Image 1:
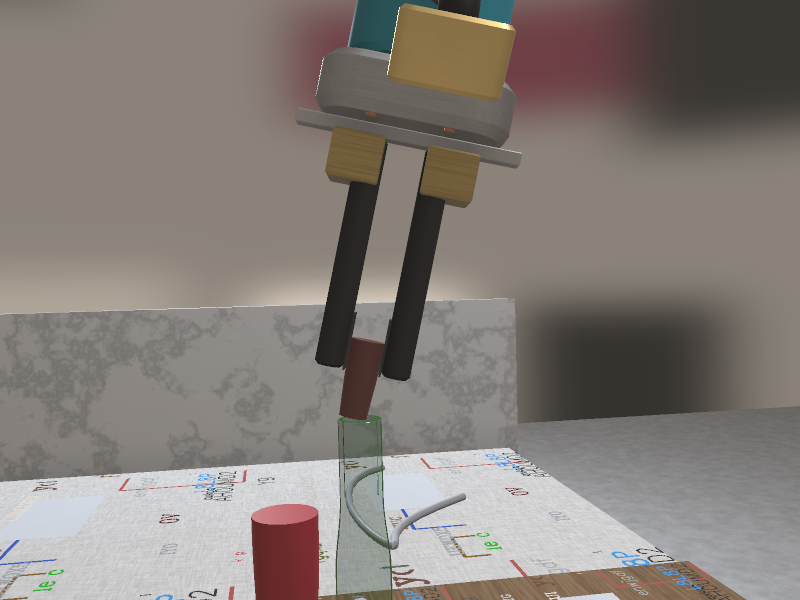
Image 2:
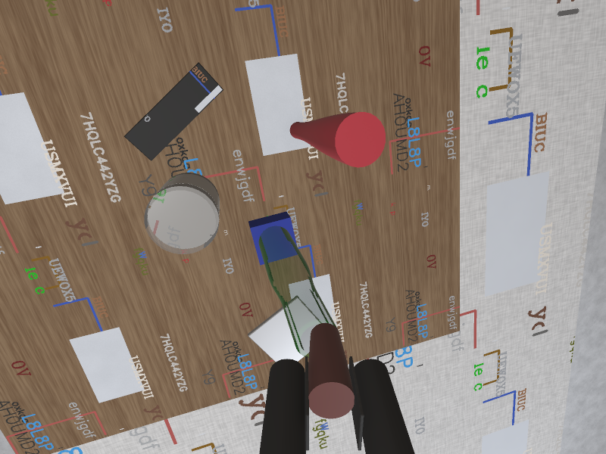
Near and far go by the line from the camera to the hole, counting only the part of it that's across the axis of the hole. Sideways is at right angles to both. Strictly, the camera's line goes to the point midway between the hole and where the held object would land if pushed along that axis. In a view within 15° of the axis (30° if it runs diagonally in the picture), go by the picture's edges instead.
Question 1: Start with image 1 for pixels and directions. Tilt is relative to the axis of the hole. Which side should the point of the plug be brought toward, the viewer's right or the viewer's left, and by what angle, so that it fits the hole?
The viewer's right, 13°

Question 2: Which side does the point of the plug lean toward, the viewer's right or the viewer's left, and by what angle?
The viewer's left, 13°

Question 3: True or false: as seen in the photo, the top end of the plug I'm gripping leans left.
False

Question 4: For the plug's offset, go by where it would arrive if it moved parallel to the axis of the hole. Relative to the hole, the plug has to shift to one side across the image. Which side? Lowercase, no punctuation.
right

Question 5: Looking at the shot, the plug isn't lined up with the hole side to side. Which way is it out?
Left

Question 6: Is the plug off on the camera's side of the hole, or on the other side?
the camera's side
